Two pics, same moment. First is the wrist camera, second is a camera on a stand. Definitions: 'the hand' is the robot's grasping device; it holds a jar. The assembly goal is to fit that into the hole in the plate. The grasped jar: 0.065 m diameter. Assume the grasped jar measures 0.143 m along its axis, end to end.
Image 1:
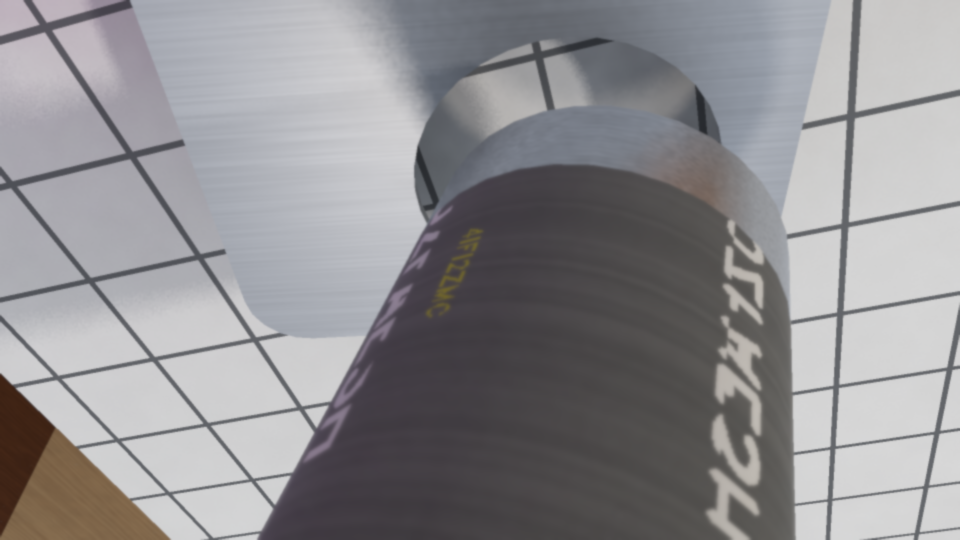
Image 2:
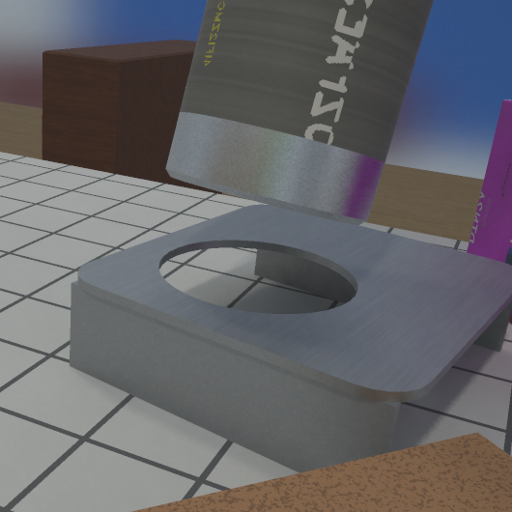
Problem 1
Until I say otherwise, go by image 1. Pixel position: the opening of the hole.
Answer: [566, 181]
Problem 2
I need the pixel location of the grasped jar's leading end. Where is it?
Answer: [605, 253]
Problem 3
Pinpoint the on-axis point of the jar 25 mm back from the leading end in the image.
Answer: [582, 346]
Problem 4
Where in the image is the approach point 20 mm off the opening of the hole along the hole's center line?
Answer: [574, 239]
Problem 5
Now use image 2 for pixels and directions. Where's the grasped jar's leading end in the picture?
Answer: [263, 199]
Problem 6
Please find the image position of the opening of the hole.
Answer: [257, 272]
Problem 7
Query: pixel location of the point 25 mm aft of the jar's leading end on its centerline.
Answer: [284, 121]
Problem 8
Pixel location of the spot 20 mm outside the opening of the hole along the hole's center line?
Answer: [264, 215]
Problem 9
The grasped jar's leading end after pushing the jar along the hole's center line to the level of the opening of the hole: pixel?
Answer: [253, 278]
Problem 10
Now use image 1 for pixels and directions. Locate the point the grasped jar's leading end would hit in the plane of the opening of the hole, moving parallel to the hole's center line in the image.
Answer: [591, 173]
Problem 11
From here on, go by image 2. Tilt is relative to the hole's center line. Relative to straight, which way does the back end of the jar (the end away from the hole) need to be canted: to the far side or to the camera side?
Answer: Camera side
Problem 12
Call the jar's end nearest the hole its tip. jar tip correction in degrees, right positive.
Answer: 8
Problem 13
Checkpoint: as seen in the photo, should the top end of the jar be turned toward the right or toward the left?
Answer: left
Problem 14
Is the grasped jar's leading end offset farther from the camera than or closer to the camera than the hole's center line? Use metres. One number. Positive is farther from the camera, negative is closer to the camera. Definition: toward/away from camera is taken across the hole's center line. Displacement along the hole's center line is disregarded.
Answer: -0.0055
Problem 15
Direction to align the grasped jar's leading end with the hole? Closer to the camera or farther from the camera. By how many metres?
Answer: 0.0055 m farther
